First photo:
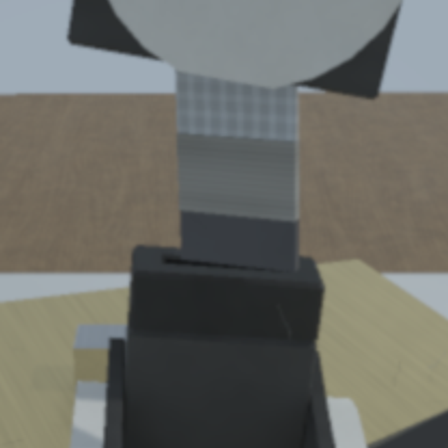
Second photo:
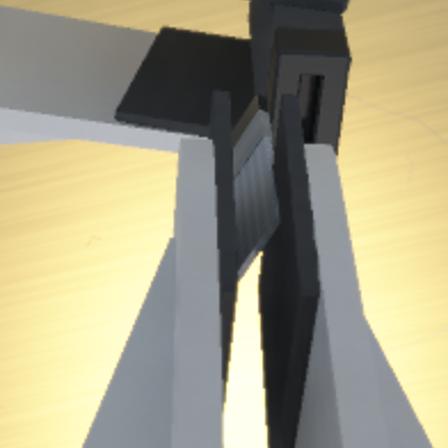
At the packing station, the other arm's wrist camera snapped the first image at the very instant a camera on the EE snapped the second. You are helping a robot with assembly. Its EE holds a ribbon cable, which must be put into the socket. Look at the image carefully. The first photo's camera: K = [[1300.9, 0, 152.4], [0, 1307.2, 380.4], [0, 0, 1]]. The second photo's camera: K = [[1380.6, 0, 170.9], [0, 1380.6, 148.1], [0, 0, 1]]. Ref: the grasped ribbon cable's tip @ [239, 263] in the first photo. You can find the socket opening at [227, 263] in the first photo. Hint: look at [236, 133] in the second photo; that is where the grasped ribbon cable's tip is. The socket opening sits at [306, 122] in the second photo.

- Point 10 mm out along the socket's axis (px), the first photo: [239, 144]
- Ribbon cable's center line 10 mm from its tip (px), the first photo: [236, 136]
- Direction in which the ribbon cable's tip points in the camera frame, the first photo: [0.05, 0.91, 0.42]
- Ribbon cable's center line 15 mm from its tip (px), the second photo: [243, 202]
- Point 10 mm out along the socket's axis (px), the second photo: [314, 176]
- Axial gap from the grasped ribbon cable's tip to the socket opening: 2 mm
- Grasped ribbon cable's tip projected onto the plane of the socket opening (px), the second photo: [235, 121]
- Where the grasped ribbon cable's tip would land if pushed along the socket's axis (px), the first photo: [236, 293]

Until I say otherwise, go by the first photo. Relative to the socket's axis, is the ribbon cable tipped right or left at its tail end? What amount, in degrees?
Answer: 7 deg left

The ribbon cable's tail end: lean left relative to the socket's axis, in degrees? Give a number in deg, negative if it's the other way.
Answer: 7

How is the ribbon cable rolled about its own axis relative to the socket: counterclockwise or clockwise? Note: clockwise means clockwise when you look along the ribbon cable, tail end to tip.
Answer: Clockwise

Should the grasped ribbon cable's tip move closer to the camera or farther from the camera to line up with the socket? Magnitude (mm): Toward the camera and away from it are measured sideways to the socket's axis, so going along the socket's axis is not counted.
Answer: 7 mm farther

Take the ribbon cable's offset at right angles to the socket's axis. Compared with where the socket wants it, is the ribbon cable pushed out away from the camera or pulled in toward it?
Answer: Pulled in

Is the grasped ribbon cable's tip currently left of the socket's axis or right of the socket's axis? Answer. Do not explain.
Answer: Right

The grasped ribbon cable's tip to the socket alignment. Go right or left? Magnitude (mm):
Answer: 1 mm left

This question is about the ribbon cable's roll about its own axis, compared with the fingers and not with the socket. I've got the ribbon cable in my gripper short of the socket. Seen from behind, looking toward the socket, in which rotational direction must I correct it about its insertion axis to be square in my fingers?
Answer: Counter-clockwise

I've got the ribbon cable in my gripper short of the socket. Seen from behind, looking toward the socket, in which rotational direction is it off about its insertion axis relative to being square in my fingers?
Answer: Clockwise
